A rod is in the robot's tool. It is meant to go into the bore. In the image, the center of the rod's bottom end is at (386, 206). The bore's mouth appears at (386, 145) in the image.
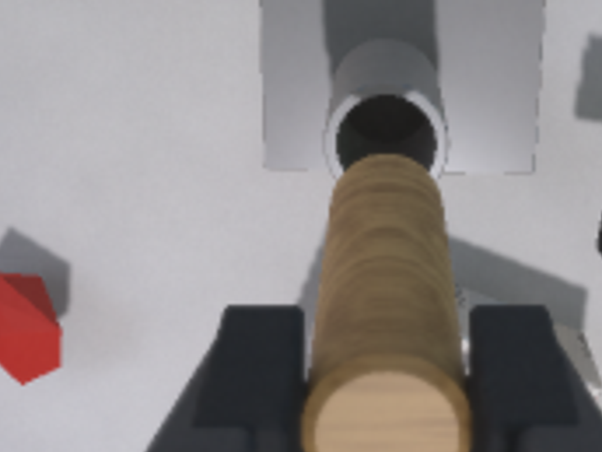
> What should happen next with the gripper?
It's lined up and straight, so slide it straight in.
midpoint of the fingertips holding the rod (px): (387, 391)
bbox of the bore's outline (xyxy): [336, 94, 436, 193]
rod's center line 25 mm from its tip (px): (386, 264)
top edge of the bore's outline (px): (385, 94)
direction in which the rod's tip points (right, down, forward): [-0.05, -0.42, 0.91]
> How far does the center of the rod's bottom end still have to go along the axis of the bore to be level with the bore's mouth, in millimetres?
Unclear when looking along the axis: about 32 to 55 mm. A look from the side would settle it.
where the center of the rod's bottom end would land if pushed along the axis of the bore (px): (386, 144)
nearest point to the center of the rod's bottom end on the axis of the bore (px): (386, 206)
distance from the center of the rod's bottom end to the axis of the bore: 0.0 mm
